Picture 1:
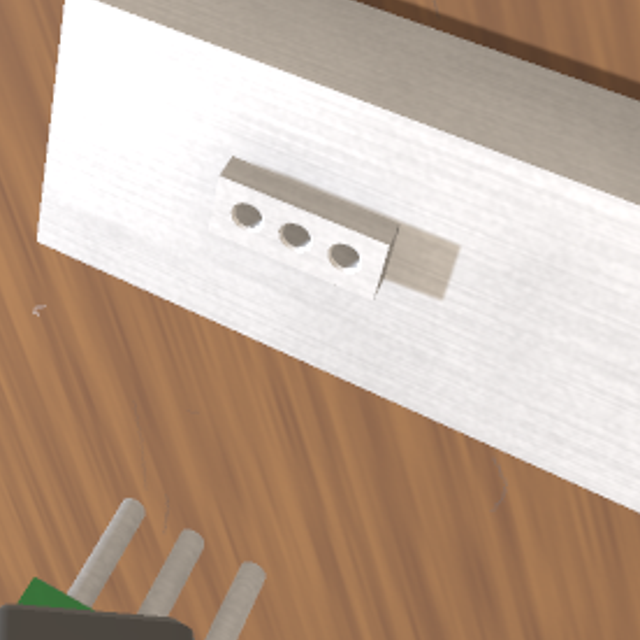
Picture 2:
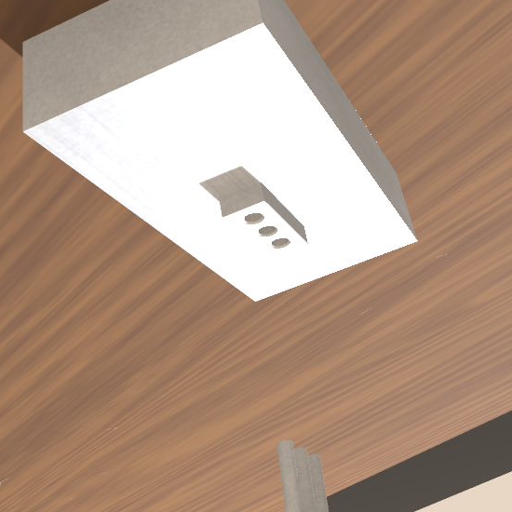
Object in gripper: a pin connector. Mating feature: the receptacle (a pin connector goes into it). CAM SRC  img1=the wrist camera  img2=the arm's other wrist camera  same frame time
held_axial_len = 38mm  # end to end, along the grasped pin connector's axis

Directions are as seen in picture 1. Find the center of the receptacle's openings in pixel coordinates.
(295, 237)
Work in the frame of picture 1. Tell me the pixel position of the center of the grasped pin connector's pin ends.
(192, 539)
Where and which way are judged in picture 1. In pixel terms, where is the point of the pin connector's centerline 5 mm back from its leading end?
(166, 588)
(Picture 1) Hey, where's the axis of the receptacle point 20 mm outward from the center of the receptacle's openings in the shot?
(217, 373)
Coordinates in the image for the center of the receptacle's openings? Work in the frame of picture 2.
(267, 231)
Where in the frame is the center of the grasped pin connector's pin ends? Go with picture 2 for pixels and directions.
(299, 449)
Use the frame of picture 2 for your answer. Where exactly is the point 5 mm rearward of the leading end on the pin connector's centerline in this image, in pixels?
(304, 488)
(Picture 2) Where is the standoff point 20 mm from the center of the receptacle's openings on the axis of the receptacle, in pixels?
(289, 346)
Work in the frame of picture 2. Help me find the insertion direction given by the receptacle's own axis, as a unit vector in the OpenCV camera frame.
[-0.21, -0.82, 0.54]
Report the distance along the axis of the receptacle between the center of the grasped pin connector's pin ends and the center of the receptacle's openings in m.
0.0361 m
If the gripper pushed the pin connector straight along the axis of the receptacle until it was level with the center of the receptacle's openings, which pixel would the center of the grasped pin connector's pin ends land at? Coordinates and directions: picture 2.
(256, 219)
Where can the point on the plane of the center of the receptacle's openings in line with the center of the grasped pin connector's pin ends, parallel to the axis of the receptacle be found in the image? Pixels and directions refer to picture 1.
(340, 258)
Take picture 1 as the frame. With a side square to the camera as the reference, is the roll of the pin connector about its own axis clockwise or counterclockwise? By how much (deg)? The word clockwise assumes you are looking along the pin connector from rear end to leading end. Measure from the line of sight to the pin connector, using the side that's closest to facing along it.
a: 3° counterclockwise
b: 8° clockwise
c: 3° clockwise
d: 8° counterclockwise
d
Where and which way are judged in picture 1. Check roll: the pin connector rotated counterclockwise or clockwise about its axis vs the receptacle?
Clockwise
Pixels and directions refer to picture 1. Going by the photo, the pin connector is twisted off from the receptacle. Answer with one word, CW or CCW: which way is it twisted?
CW
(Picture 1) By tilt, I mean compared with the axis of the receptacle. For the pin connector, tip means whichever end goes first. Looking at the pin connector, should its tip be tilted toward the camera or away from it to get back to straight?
toward
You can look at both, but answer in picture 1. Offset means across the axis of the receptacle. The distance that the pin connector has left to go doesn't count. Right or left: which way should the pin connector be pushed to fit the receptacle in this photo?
It should be pushed to the left.
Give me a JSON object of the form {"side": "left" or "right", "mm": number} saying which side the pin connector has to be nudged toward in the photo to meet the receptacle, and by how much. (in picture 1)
{"side": "left", "mm": 4.6}
